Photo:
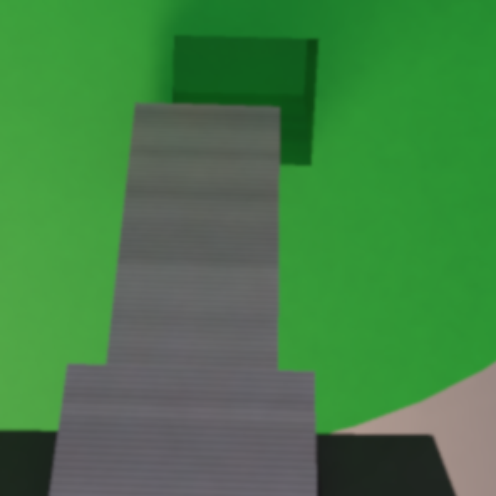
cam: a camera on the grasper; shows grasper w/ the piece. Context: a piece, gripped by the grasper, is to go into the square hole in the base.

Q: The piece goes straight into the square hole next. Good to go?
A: Not yet. Swing the piece's back end 2 deg right and 9 deg to the near side, pivoting on its leading end. Move the piece 3 mm right and 3 mm to the near side. Then push it straight in.
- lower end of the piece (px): (206, 162)
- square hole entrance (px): (243, 101)
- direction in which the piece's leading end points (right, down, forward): [0.02, -0.57, 0.82]
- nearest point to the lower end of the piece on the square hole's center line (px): (245, 129)
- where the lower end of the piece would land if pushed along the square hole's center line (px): (206, 133)
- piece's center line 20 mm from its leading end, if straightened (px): (206, 305)
